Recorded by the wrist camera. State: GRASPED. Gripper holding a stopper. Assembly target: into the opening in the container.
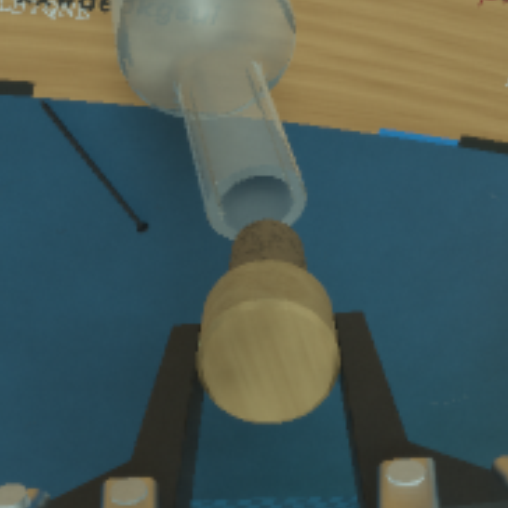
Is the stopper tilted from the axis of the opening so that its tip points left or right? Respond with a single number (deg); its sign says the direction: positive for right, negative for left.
+6

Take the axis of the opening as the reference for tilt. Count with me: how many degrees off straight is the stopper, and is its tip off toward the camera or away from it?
26 degrees, away from the camera.

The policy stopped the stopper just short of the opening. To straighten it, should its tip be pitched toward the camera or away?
Its tip should be pitched toward the camera.

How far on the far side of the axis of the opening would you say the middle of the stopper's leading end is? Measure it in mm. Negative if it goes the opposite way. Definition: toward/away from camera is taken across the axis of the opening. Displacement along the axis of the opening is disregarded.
0

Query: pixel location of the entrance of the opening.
(256, 204)

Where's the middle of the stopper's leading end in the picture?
(267, 253)

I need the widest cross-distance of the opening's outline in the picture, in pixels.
76

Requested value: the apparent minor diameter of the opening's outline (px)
55

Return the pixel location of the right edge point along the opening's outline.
(293, 193)

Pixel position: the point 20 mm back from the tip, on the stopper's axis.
(267, 293)

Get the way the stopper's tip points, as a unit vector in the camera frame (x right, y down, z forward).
[-0.04, -0.47, 0.88]

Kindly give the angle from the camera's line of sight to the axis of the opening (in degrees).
43

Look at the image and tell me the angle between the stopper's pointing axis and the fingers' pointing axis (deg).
0

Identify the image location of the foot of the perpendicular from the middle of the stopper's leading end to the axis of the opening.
(271, 251)

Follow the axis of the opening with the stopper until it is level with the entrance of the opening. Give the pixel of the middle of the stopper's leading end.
(253, 206)

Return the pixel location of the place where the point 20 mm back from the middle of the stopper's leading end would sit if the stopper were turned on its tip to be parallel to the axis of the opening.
(289, 326)

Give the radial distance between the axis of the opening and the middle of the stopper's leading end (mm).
1
